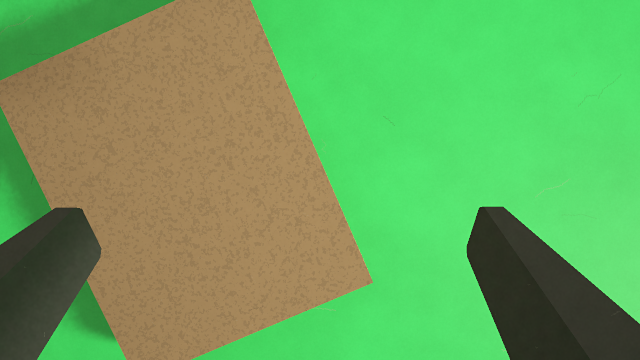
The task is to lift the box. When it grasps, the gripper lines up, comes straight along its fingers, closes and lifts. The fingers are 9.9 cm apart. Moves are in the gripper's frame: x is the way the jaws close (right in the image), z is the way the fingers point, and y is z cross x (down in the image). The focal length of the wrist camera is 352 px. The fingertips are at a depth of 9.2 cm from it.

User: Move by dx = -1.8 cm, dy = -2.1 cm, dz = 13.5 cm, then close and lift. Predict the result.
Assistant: A finger hits the box on the way in.
